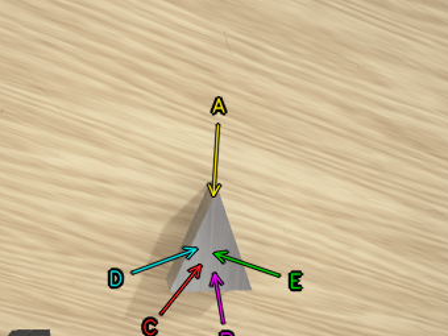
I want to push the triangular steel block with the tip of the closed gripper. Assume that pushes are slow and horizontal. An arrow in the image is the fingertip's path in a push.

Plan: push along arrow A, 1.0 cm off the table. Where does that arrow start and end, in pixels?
From [218, 124] to [213, 195]

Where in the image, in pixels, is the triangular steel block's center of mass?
[209, 252]

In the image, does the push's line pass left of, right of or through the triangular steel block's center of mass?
Through it

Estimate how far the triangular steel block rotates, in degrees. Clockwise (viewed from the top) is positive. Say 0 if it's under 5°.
0
